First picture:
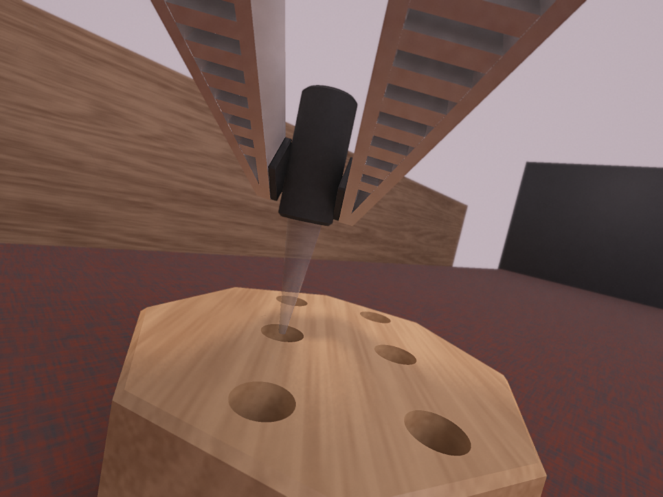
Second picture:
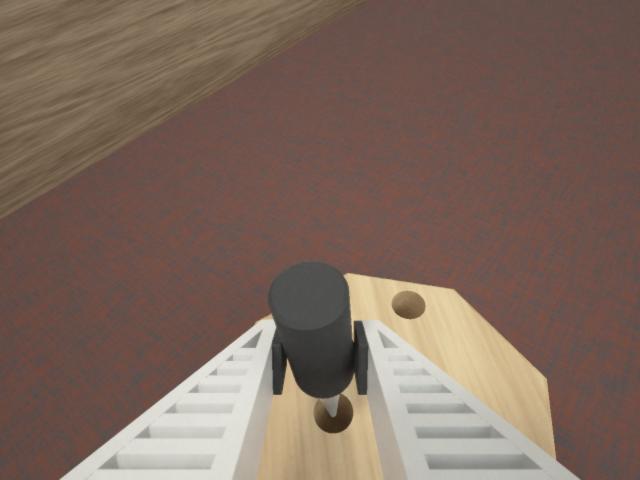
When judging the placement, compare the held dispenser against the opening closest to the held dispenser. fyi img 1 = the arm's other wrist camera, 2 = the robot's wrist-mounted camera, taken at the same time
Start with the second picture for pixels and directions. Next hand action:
It's lined up and straight, so guide it straight in.
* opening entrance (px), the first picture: (282, 332)
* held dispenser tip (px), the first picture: (281, 332)
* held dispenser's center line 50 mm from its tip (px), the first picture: (312, 181)
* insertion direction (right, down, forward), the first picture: [-0.21, 0.97, 0.10]
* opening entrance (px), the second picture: (333, 412)
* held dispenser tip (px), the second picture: (333, 413)
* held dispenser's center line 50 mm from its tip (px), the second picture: (319, 348)
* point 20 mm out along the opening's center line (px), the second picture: (328, 390)
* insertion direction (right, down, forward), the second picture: [0.10, 0.67, 0.74]
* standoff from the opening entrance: 0.02 cm
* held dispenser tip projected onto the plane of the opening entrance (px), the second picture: (333, 413)
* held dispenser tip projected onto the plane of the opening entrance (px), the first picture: (281, 333)
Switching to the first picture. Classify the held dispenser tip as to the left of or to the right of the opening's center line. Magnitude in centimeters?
left, 0.02 cm
